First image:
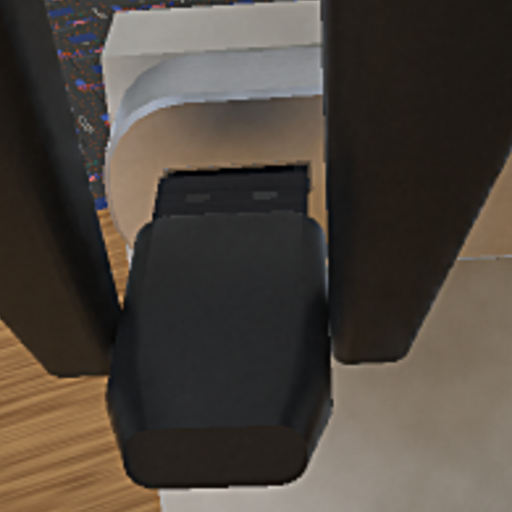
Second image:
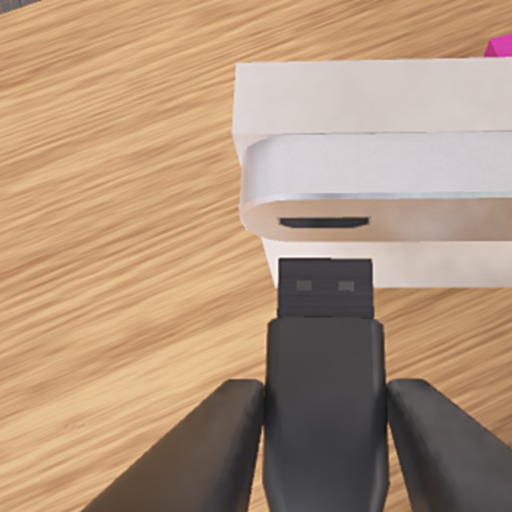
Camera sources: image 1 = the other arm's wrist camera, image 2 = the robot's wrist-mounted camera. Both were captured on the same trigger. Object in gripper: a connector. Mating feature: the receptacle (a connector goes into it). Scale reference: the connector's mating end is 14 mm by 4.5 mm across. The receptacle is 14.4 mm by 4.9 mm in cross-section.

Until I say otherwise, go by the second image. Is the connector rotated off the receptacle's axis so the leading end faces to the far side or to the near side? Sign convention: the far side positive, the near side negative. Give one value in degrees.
-2

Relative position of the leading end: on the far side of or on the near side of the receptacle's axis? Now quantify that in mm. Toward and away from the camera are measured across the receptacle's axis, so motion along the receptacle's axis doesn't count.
near side, 3.5 mm

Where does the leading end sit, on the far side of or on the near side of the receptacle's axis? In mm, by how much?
near side, 3.5 mm
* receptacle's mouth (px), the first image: (238, 188)
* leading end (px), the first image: (234, 193)
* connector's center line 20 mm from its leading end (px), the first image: (225, 320)
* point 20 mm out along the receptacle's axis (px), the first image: (232, 297)
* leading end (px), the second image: (325, 261)
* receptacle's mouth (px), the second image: (323, 222)
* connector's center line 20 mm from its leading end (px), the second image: (325, 401)
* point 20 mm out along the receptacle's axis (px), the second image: (325, 349)
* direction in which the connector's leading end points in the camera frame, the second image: [0.02, -0.91, 0.40]
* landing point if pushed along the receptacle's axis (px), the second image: (324, 214)
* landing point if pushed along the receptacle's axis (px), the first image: (237, 157)

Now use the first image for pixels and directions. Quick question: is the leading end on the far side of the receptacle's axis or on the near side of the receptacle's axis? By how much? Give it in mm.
near side, 3.5 mm

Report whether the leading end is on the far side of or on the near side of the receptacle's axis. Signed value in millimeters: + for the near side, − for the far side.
3.5
